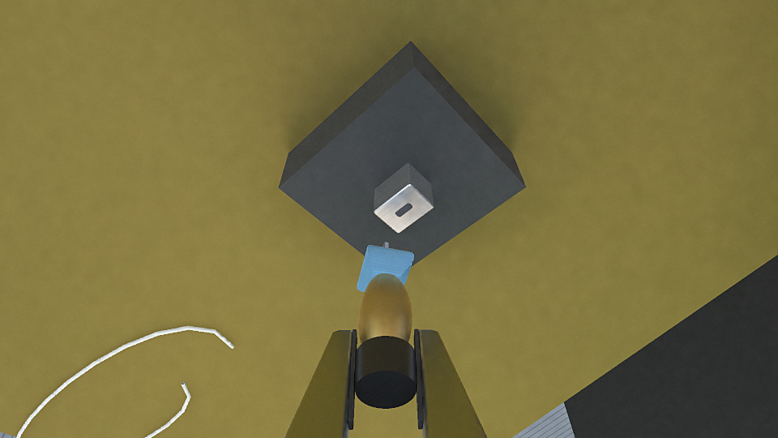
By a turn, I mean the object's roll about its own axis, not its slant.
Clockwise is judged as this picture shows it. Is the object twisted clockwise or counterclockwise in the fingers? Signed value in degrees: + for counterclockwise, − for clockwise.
-13.1

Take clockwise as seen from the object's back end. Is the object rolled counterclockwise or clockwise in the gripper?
Clockwise

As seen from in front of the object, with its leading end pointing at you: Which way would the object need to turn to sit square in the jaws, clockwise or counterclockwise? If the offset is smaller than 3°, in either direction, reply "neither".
Clockwise

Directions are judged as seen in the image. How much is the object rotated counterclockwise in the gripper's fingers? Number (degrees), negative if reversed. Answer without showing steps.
-13.1
